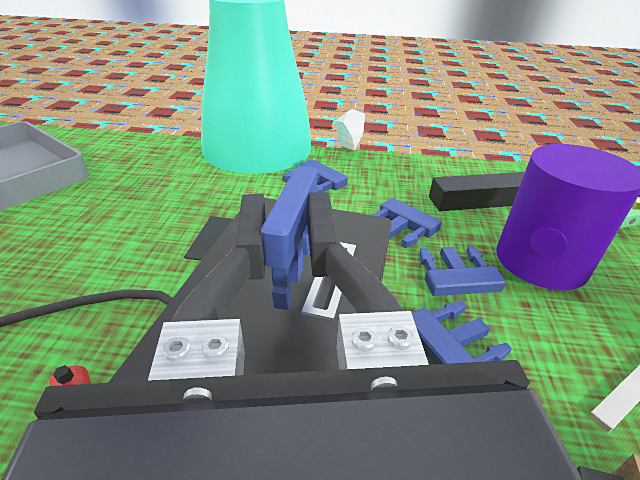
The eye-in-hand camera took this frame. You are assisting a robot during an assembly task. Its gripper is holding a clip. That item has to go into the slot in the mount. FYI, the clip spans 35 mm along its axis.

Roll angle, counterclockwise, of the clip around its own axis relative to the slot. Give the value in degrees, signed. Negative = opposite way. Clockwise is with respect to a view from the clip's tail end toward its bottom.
3
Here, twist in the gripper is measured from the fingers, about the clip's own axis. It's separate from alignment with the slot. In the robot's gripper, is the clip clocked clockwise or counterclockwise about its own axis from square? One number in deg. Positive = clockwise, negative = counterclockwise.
17
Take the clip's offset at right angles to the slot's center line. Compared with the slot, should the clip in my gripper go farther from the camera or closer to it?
It should go farther from the camera.
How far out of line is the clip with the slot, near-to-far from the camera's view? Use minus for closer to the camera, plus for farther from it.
-10.4 mm
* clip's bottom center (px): [293, 276]
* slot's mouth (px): [331, 275]
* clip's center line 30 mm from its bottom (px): [292, 208]
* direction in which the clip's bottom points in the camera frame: [-0.02, 0.79, 0.61]
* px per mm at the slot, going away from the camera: 1.7
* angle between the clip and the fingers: 91°
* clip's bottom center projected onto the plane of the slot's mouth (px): [293, 292]
